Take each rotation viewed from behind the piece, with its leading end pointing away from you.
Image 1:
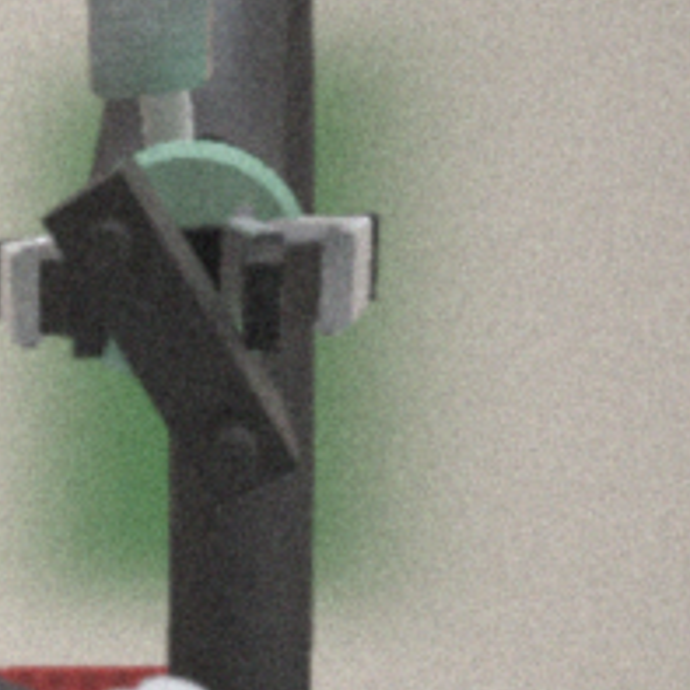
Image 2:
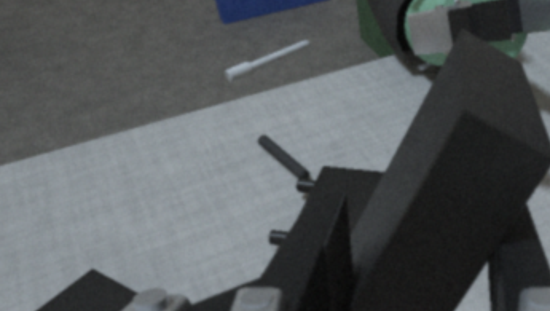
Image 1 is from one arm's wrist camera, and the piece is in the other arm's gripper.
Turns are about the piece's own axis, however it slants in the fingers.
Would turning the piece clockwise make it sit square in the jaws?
No
